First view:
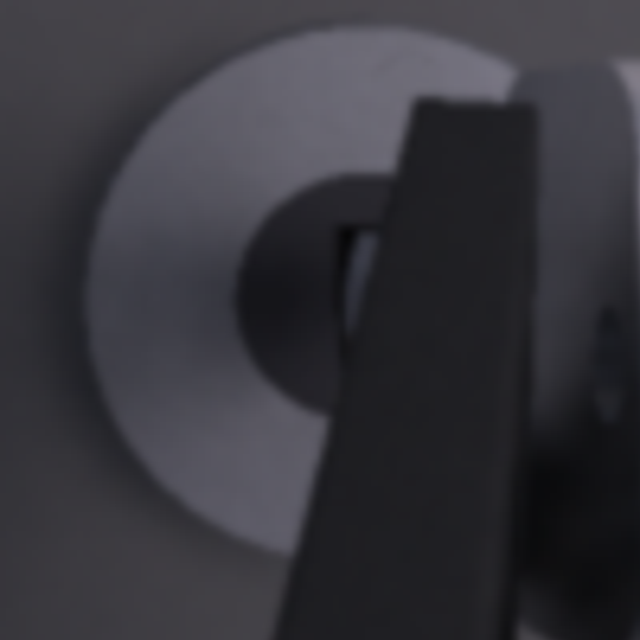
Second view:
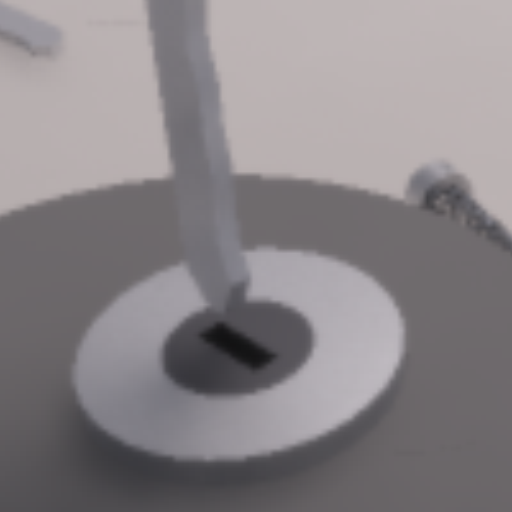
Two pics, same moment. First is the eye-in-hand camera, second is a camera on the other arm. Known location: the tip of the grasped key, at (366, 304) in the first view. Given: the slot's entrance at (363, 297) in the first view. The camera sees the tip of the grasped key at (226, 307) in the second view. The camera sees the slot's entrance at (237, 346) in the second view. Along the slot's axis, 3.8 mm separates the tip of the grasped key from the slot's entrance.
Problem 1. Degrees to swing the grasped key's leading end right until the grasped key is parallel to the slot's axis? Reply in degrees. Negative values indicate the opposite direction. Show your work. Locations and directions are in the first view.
Leading end at (366, 304)
30 mm back along its center line: (516, 335)
If it were straight, that would be at (392, 502)
The difference has a component of 127.5 px right
At about 25.02 px/mm, that's 127.5 / 25.02 = 5.1 mm
Its rear end leans asin(5.1 / 30) = 10° that way, so its leading end points left
Final answer: 10

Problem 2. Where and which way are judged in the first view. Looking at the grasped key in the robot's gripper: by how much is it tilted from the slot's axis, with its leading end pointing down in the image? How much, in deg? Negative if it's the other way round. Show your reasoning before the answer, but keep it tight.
Leading end at (366, 304)
30 mm back along its center line: (516, 335)
If it were straight, that would be at (392, 502)
The difference has a component of 153.9 px up in the image
At about 24.36 px/mm, that's 153.9 / 24.36 = 6.3 mm
Its rear end leans asin(6.3 / 30) = 12° that way, so its leading end points down in the image
Final answer: 12

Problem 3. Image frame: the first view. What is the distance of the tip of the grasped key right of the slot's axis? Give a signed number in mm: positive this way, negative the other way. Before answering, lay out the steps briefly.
Leading end at (366, 304), slot at (363, 297)
Gap along the axis ≈ 3.8 mm
Pushed straight in, it lands at (363, 285)
Its miss has a component of 0.5 px right
Scale that way ≈ 19.79 px/mm
Offset = 0.5 / 19.79 = 0.0 mm
Final answer: 0.0
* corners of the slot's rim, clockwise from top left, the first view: (336, 224), (388, 222), (390, 369), (338, 371)
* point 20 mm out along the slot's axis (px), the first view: (378, 414)
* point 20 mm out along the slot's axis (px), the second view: (202, 146)
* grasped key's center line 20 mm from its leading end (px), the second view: (191, 75)
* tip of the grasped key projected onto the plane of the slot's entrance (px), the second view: (232, 343)
